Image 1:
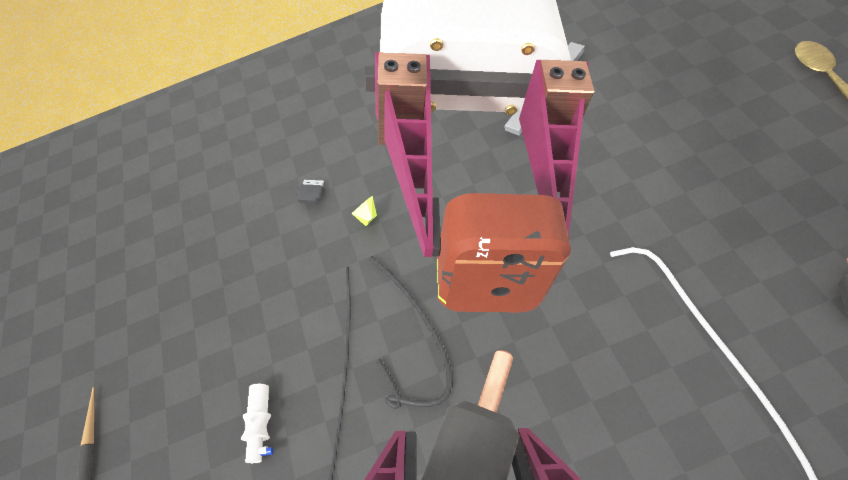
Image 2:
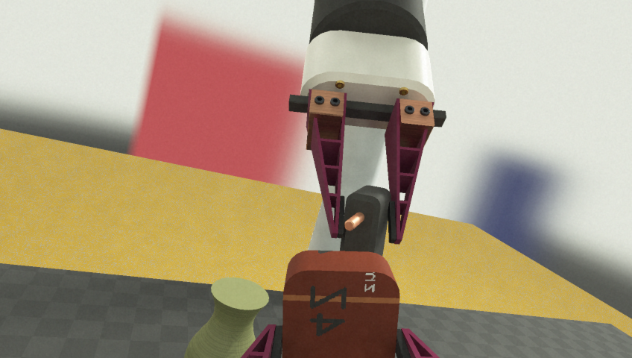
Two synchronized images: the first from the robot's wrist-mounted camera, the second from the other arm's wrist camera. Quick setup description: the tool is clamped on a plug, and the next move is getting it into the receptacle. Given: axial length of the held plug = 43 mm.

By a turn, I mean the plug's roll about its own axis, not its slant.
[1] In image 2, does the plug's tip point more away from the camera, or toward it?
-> Toward
